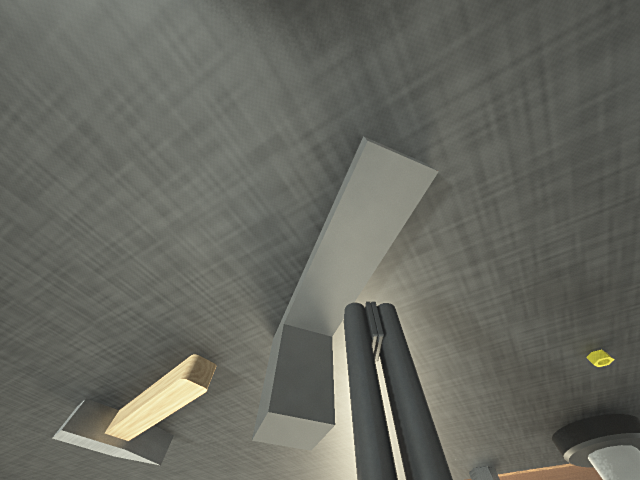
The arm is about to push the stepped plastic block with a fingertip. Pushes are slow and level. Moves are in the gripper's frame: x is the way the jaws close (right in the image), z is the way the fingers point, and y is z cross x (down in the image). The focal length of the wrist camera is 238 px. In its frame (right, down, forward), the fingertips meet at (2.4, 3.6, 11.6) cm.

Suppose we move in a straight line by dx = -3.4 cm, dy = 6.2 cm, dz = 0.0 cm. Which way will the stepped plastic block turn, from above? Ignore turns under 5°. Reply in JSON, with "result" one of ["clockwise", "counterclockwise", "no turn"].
{"result": "no turn"}

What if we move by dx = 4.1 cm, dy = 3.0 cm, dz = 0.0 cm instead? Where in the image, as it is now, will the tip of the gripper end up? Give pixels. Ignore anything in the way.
(436, 352)

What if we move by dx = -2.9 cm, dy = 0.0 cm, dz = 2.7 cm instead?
(311, 277)

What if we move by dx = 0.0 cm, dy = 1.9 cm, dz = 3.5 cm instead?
(356, 293)

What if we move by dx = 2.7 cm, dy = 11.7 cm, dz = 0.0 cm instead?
(387, 424)

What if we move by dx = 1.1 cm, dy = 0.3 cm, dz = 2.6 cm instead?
(379, 283)

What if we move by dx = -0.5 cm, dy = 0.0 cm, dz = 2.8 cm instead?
(351, 276)

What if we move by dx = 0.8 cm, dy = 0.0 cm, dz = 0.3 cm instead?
(383, 310)
